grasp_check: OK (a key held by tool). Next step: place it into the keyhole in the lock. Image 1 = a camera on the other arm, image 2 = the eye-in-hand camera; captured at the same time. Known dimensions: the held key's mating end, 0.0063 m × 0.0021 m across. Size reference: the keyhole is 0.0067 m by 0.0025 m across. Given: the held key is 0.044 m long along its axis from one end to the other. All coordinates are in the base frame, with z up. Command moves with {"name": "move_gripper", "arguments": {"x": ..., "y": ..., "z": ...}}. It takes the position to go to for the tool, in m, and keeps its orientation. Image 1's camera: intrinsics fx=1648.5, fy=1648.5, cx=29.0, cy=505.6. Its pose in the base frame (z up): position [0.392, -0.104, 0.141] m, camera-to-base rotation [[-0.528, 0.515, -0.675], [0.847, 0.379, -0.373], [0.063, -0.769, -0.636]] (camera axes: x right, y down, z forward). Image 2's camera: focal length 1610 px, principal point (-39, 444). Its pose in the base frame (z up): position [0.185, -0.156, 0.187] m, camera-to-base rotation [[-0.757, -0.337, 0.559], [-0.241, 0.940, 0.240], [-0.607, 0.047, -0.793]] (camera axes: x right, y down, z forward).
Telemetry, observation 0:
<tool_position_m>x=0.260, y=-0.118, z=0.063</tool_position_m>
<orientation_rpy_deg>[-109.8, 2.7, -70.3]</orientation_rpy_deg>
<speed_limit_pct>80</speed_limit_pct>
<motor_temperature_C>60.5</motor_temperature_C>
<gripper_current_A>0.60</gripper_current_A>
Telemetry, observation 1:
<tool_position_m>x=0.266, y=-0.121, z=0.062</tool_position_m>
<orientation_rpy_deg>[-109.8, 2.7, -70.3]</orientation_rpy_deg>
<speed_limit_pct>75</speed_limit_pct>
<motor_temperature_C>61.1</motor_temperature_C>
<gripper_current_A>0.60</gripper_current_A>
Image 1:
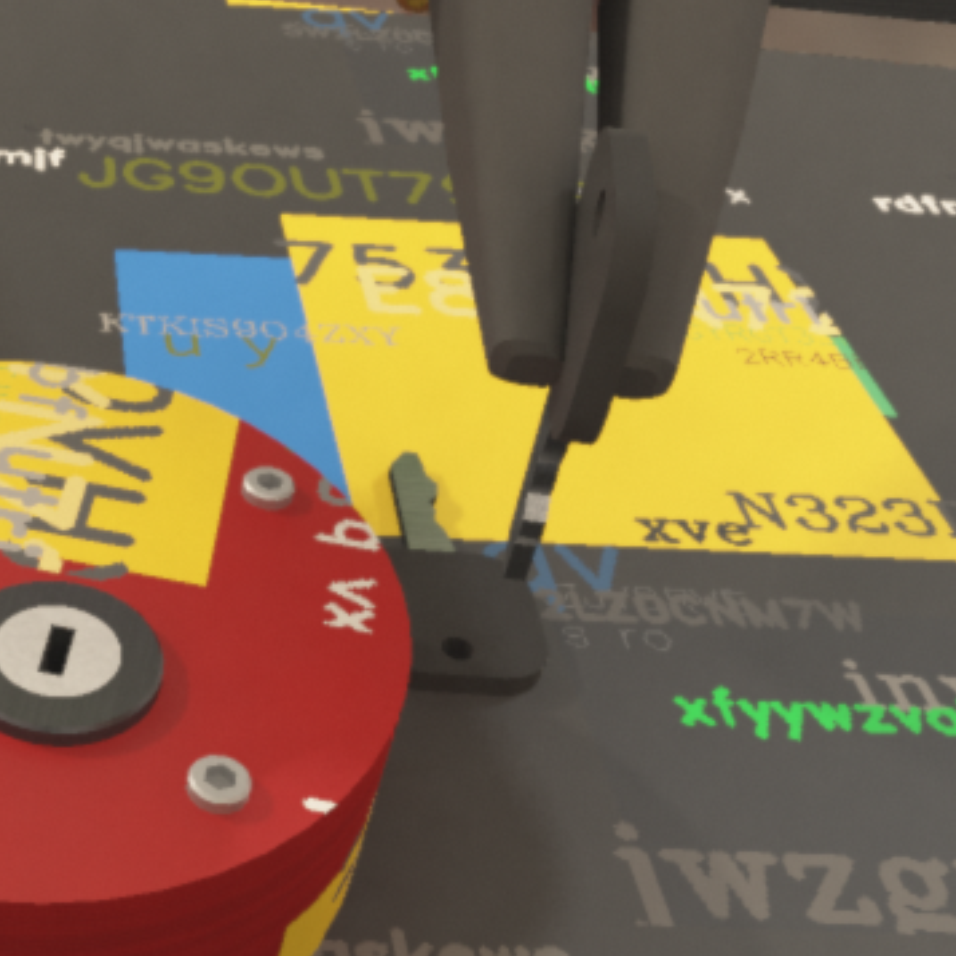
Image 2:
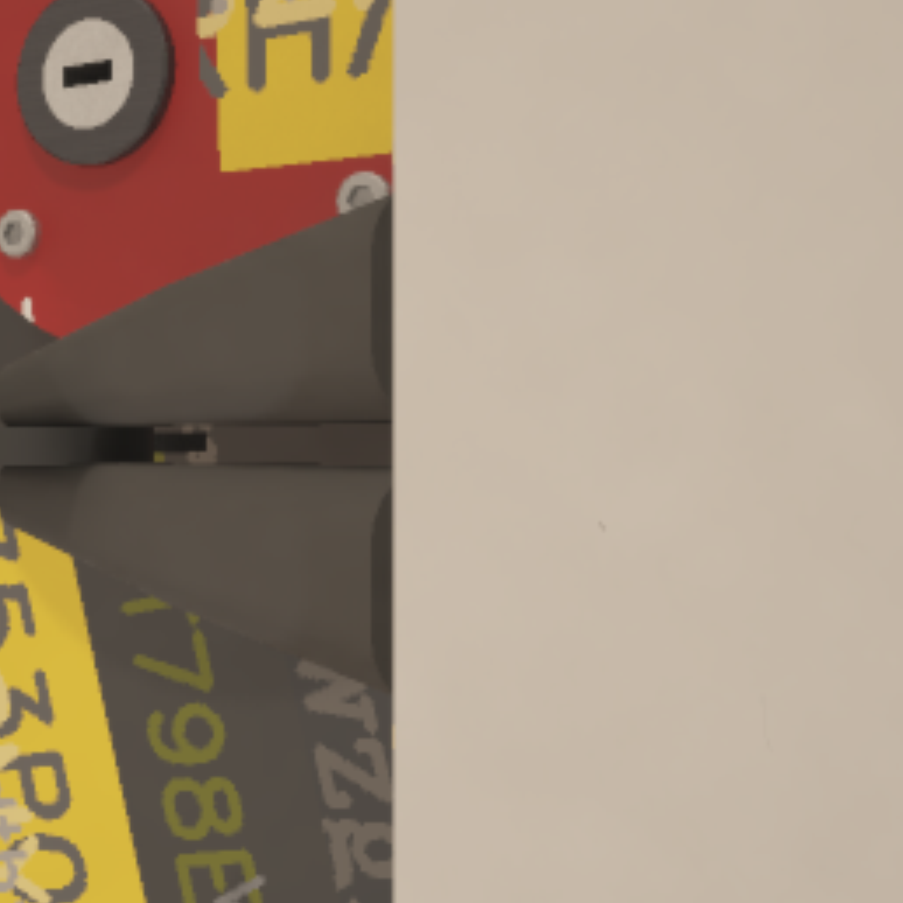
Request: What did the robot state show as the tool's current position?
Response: x=0.266, y=-0.121, z=0.062

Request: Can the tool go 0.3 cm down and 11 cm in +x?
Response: {"name": "move_gripper", "arguments": {"x": 0.376, "y": -0.121, "z": 0.059}}

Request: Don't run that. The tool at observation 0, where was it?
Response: x=0.260, y=-0.118, z=0.063
